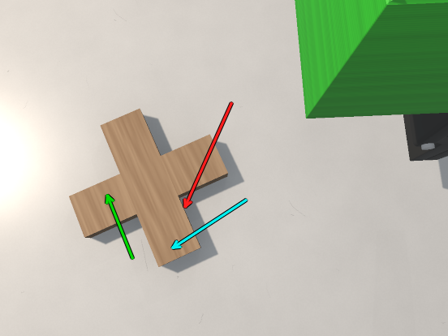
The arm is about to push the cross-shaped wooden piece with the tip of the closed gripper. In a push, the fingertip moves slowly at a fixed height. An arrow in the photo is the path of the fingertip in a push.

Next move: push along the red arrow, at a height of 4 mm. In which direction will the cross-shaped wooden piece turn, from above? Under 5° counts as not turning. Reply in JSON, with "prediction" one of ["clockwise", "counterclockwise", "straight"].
{"prediction": "clockwise"}
